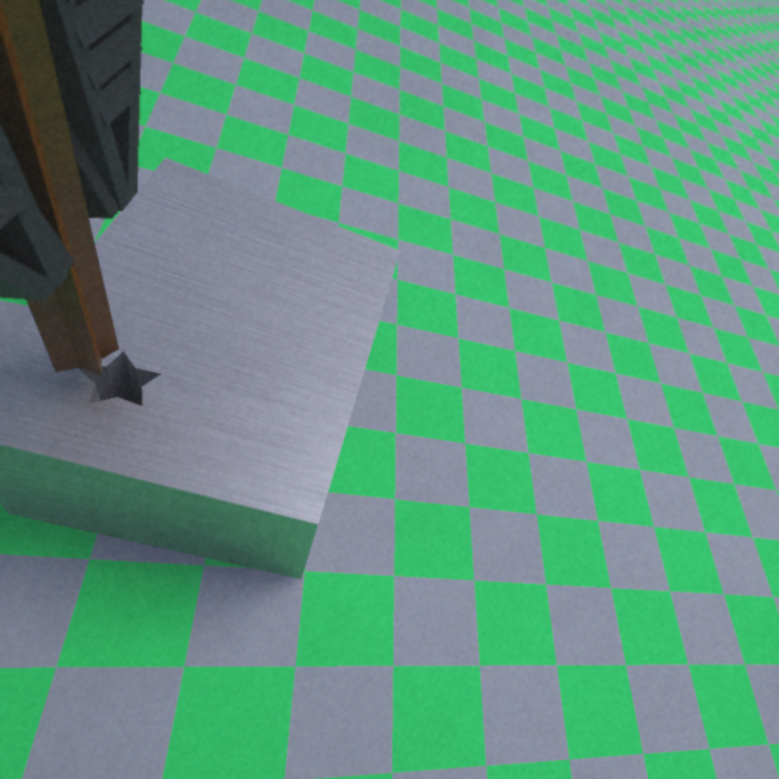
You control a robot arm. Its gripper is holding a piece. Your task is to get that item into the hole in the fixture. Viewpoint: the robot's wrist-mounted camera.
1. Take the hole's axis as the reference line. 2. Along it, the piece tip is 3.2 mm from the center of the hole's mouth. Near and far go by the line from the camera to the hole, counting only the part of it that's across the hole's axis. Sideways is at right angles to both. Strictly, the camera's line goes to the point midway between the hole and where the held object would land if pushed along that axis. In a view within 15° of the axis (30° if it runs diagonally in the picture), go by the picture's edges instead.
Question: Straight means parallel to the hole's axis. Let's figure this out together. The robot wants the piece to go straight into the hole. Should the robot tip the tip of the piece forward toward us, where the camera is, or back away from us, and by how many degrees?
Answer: Forward toward us, 3 degrees.

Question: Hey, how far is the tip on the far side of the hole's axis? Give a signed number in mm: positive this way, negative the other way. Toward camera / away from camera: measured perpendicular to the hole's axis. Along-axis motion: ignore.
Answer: 3

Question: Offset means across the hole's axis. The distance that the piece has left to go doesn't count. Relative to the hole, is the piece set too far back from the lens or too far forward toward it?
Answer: Too far back from the lens, 3 mm.

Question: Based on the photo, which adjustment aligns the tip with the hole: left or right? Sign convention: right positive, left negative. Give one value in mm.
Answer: 3

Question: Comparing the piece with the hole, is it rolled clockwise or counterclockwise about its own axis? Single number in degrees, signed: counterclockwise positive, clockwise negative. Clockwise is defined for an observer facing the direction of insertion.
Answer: 0

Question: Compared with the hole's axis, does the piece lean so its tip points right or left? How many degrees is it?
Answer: Left, 1°
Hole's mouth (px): (119, 380)
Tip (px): (82, 354)
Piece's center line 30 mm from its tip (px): (24, 173)
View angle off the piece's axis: 37°
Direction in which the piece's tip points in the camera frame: [-0.40, 0.44, 0.80]
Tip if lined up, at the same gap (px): (115, 366)
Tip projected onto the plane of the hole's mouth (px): (87, 368)
